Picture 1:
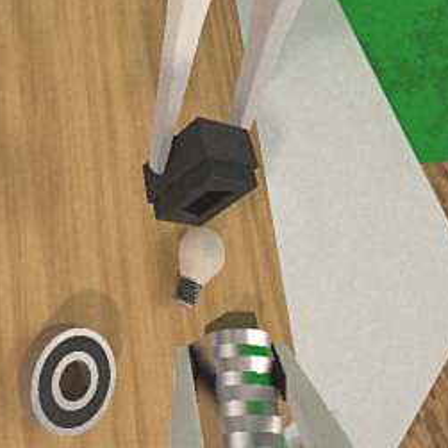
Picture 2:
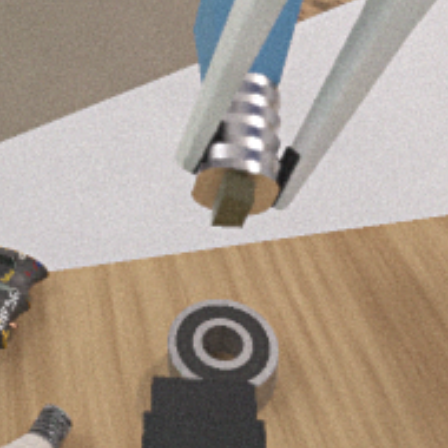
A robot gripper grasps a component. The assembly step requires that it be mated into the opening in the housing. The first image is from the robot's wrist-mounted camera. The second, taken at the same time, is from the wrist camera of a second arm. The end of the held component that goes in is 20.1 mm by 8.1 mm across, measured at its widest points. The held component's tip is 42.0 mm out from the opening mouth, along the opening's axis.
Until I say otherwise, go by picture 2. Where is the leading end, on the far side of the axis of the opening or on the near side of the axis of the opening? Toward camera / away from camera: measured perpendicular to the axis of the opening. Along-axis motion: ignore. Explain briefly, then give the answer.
Picture 2: leading end at [232, 214], opening at [202, 396]
Picture 1: leading end at [227, 320], opening at [205, 203]
Let g be the gap along the axis, d the offset away from picture 2's camera, and s the offset to the right in picture 2
s ≈ 7.9 mm
In picture 2 it looks 42.5 mm out along the axis: 0.98 g - 0.19 d = 42.5
In picture 1 it looks -1.1 mm across the axis (right is positive): -0.7 d - 0.72 s = -1.1
Solving: g = 42.1 mm, d = -6.6 mm
=> Near side
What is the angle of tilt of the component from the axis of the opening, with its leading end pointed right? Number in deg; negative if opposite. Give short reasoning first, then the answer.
Leading end at [232, 214]
30 mm back along its center line: [239, 115]
If it were straight, that would be at [229, 113]
The difference has a component of 10.4 px right
At about 3.62 px/mm, that's 10.4 / 3.62 = 2.9 mm
Its rear end leans asin(2.9 / 30) = 6° that way, so its leading end points left
=> -6
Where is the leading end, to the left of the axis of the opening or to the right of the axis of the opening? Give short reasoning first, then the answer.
Leading end at [232, 214], opening at [202, 396]
Gap along the axis ≈ 42.0 mm
Pushed straight in, it lands at [237, 392]
Its miss has a component of 35.2 px right
Scale that way ≈ 4.46 px/mm
Offset = 35.2 / 4.46 = 7.9 mm
=> Right
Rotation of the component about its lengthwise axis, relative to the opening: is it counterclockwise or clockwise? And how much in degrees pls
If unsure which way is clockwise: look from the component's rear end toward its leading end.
Counterclockwise, 9°
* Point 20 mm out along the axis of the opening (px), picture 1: [217, 258]
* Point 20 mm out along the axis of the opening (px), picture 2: [202, 308]
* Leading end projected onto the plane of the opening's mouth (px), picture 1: [200, 192]
